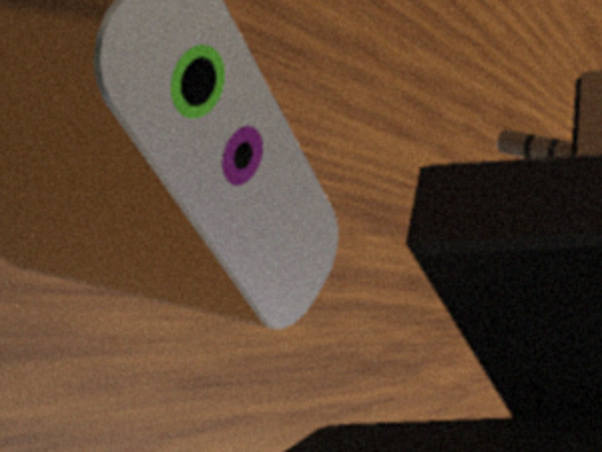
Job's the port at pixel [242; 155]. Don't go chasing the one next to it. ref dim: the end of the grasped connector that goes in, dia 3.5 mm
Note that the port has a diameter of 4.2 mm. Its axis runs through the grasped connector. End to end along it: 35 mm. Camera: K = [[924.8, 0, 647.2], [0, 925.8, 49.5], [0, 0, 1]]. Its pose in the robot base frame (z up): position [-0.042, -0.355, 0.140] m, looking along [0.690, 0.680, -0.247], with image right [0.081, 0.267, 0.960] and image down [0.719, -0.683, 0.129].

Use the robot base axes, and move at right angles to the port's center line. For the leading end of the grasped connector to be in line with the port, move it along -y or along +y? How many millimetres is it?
-y, 8.6 mm
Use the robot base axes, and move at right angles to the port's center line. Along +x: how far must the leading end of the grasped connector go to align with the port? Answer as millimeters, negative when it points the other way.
2.3
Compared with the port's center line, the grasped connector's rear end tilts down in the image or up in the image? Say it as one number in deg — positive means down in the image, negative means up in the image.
1
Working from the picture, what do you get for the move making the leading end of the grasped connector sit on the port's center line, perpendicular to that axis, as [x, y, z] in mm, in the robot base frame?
[2.3, -8.6, 0.0]
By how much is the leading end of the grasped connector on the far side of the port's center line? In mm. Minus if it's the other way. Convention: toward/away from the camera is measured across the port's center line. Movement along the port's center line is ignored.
3.1
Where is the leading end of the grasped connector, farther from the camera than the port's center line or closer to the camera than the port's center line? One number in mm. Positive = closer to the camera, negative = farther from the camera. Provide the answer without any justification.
-3.1
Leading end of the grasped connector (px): x=500, y=140
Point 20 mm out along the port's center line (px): x=363, y=177
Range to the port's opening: 14.9 cm
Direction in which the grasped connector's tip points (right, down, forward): [-0.96, -0.16, 0.21]
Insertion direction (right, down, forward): [-0.96, -0.13, 0.25]
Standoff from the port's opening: 37.9 mm
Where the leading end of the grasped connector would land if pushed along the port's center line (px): x=269, y=102
